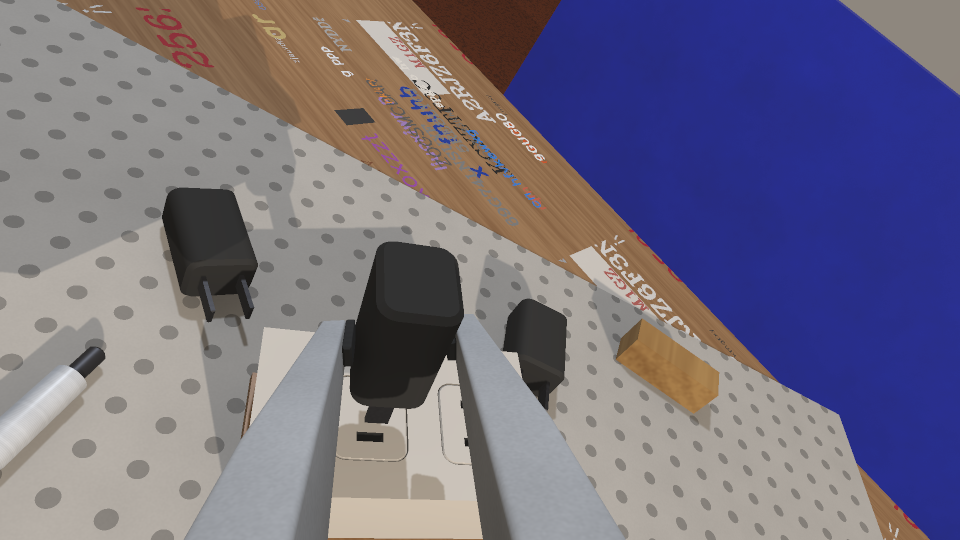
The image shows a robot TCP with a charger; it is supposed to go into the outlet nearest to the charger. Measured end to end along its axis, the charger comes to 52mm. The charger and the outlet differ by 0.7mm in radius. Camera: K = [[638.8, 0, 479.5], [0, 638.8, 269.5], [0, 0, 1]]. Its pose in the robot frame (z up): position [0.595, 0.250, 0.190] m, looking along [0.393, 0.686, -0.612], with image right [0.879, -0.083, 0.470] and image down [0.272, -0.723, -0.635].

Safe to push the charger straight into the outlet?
Yes. It's lined up and straight, so slide it straight in.

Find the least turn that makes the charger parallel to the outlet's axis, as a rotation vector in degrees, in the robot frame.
[0, 0, 0]

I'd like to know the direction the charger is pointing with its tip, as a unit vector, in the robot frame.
[0.18, 0.01, -0.98]

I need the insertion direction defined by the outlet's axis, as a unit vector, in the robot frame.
[0.17, 0.01, -0.98]

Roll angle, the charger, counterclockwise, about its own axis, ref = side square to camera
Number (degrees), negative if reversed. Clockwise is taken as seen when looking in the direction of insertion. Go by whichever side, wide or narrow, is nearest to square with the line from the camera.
+17.5
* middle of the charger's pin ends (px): (375, 401)
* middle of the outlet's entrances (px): (370, 416)
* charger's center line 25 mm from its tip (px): (395, 348)
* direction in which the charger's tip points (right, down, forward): [-0.30, 0.67, 0.68]
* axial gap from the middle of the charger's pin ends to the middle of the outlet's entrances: 9 mm
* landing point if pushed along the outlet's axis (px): (369, 417)
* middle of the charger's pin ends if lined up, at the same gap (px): (376, 400)
